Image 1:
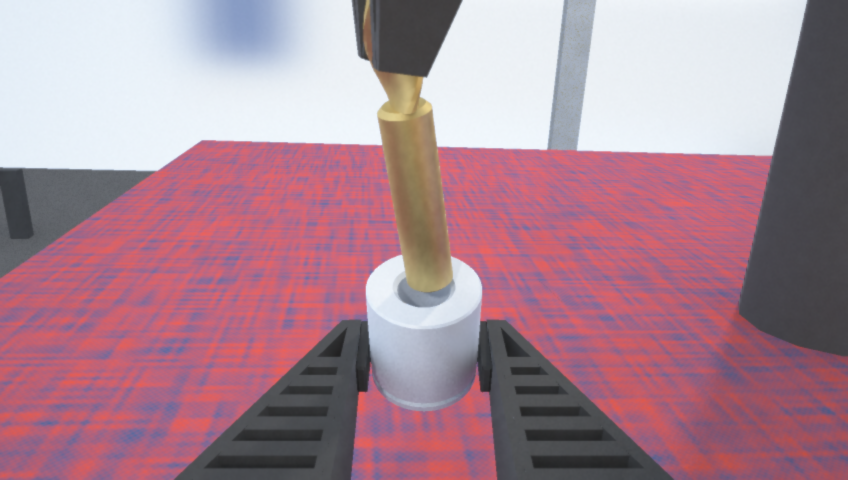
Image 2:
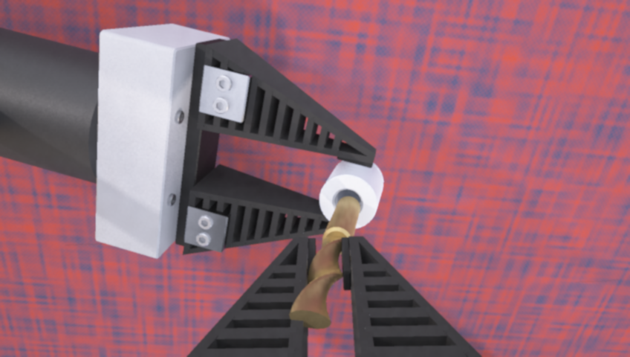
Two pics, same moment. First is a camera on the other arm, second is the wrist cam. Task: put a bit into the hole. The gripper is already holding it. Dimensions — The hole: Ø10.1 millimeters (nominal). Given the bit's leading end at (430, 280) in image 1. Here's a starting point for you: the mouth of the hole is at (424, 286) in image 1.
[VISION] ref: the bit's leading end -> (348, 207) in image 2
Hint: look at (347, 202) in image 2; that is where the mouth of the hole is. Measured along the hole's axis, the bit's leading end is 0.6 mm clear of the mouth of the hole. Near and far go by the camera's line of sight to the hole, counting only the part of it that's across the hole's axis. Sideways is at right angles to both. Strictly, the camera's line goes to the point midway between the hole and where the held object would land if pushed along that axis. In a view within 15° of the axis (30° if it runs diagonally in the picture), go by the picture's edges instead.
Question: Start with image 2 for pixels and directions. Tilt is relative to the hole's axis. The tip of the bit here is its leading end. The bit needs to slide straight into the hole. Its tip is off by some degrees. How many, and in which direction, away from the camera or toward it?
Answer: 7 degrees, away from the camera.

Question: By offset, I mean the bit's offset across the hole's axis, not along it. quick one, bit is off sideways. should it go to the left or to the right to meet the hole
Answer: to the left

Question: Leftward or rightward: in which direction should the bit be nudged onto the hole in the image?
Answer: Leftward

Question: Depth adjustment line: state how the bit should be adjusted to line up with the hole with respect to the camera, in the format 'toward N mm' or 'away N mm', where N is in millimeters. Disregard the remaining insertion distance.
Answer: toward 1.1 mm

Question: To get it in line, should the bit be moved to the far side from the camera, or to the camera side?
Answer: To the camera side, 1.1 mm.

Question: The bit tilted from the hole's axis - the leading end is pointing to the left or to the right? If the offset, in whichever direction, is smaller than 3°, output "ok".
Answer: ok
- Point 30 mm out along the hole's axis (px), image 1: (424, 141)
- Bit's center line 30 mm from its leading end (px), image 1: (408, 133)
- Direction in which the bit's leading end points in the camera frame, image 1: [0.13, 0.82, 0.56]
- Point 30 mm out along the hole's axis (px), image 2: (330, 240)
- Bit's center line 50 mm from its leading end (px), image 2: (329, 263)
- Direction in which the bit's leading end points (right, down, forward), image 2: [0.17, -0.24, 0.96]
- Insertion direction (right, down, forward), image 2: [0.24, -0.34, 0.91]
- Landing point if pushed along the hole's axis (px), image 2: (349, 206)
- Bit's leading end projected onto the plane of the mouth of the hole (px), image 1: (430, 283)

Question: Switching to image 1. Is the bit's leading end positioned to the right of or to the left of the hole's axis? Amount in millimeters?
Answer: Right, 1.2 mm
